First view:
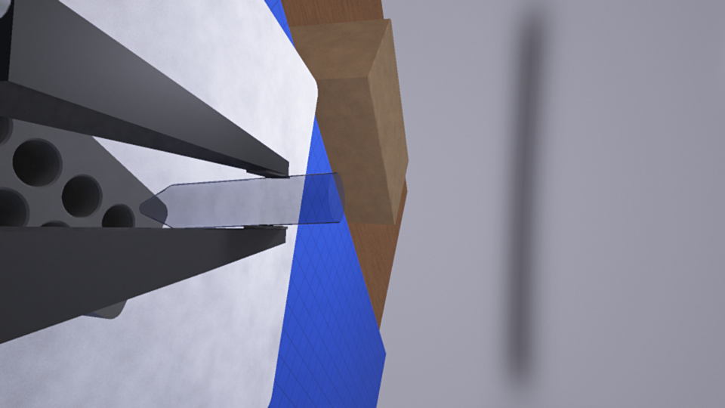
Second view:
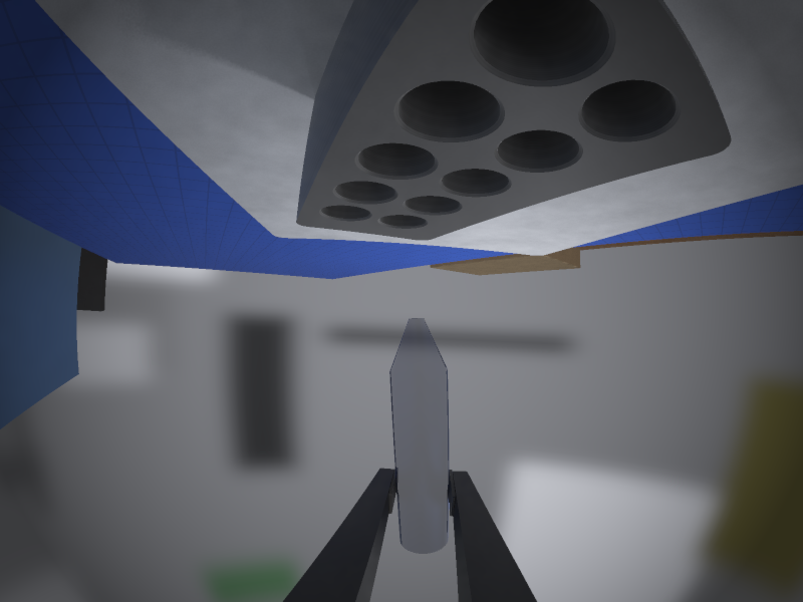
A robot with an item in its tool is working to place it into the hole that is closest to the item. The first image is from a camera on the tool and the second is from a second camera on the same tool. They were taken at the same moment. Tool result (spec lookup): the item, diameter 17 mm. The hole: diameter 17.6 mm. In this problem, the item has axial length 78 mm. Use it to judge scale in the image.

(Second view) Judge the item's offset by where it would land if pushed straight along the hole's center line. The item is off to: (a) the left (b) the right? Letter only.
a
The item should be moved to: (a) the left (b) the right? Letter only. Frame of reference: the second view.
b
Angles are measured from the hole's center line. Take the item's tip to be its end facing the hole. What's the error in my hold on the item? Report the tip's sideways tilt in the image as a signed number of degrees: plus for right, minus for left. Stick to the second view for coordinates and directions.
-5°
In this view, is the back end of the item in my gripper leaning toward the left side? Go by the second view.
No
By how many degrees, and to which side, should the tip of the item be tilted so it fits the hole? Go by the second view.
5° to the right
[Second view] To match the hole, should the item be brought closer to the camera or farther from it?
Farther
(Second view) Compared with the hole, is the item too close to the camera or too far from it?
Too close
